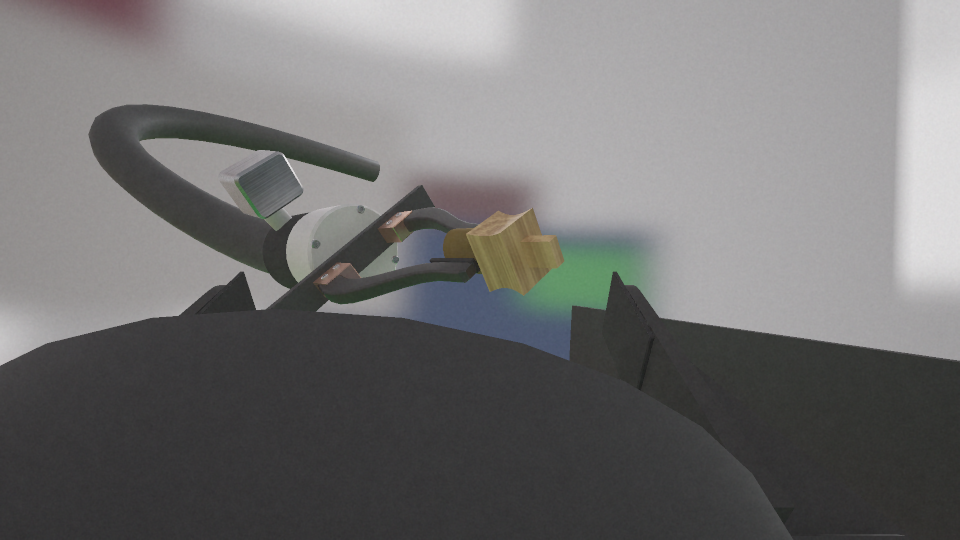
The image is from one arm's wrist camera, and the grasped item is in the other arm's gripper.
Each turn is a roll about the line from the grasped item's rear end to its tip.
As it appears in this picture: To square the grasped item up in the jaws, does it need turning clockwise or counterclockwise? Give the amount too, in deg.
8° counterclockwise
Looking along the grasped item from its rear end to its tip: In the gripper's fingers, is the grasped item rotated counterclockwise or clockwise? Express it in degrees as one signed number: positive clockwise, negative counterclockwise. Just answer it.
-8
